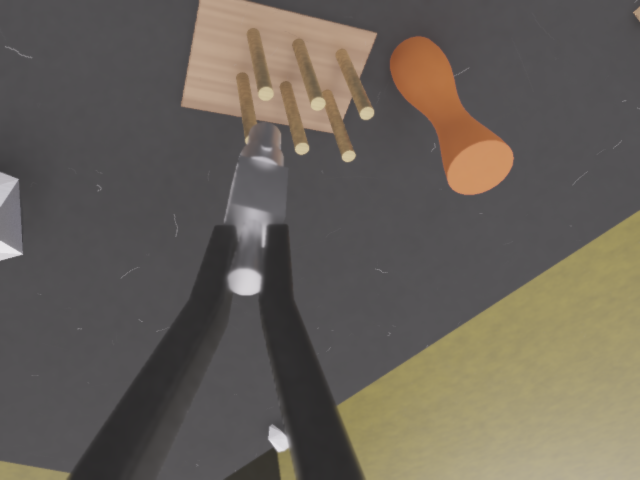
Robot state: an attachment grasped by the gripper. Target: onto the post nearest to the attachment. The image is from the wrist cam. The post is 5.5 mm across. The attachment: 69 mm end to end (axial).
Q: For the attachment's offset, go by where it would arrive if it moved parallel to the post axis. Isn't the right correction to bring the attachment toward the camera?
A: No

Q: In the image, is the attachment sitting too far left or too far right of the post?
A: Left

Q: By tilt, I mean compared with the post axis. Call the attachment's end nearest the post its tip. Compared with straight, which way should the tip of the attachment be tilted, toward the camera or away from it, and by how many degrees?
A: Toward the camera, 8°

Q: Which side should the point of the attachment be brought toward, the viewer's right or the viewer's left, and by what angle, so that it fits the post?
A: The viewer's left, 9°
